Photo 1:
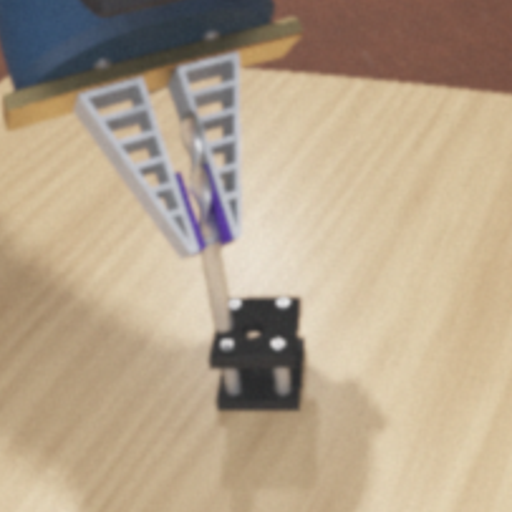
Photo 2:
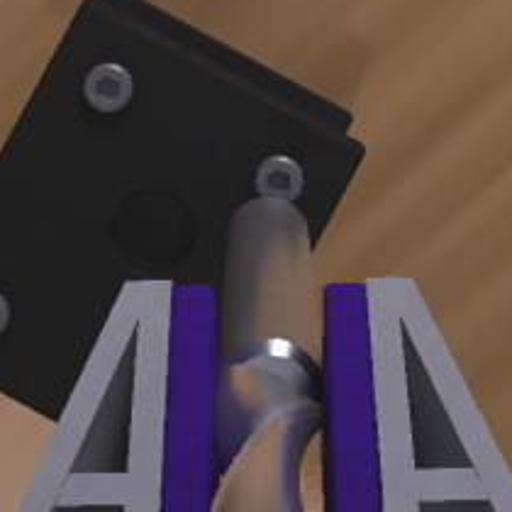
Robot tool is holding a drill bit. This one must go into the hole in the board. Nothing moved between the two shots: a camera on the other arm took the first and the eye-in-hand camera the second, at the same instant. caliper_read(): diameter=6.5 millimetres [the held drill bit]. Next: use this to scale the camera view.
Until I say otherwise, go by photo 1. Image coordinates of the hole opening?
(252, 328)
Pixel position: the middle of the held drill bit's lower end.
(224, 327)
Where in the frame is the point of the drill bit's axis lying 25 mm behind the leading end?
(212, 259)
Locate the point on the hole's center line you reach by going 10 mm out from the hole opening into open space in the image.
(249, 304)
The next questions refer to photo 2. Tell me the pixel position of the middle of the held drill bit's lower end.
(267, 234)
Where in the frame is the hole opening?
(152, 233)
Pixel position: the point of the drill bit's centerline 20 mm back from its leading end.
(269, 321)
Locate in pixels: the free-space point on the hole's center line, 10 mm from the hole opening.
(143, 264)
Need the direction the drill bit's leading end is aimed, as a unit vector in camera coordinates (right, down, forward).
[0.00, -0.05, 1.00]
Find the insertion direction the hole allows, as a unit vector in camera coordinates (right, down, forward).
[0.00, 0.01, 1.00]
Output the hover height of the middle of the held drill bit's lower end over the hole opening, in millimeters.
5.3
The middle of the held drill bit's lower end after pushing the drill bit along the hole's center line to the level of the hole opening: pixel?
(267, 219)
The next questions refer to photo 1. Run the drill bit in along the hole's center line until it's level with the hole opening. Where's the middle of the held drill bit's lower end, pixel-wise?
(226, 340)
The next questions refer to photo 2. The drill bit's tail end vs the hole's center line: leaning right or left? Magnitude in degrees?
0°
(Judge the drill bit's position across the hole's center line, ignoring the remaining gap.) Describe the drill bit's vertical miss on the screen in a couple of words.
Too far up
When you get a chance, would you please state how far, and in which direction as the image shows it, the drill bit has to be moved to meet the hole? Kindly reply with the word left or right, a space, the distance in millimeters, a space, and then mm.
left 9.7 mm
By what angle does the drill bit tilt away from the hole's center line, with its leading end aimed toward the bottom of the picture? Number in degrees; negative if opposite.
-3
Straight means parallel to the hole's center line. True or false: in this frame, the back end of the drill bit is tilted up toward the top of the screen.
False
